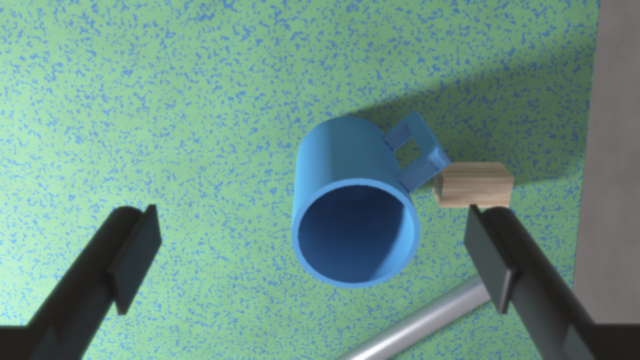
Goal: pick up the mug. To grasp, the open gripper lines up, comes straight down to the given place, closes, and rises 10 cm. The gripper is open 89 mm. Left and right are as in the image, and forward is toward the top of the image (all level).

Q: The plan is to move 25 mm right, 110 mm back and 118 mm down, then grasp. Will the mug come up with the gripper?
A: No

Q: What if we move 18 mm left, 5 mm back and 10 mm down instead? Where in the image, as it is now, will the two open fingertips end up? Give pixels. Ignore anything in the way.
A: (114, 220) and (399, 220)

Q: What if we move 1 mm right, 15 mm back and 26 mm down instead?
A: (189, 220) and (441, 221)

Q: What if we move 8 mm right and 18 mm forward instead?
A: (179, 165) and (503, 165)

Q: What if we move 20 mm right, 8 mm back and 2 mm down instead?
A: (231, 244) and (526, 244)

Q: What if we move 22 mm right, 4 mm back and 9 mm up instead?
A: (232, 251) and (550, 250)

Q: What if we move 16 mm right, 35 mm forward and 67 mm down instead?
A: (238, 53) and (470, 54)

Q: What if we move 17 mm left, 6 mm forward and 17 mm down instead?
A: (120, 179) and (401, 180)
